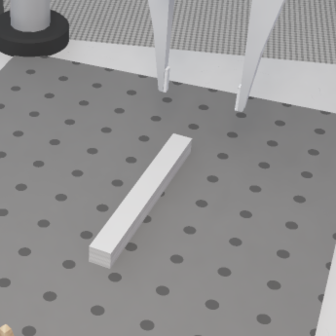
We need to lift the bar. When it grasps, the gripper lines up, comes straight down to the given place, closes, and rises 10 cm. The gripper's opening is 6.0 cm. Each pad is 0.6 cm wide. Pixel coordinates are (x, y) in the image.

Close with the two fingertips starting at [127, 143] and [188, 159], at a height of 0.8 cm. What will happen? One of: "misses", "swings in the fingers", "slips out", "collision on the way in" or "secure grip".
secure grip
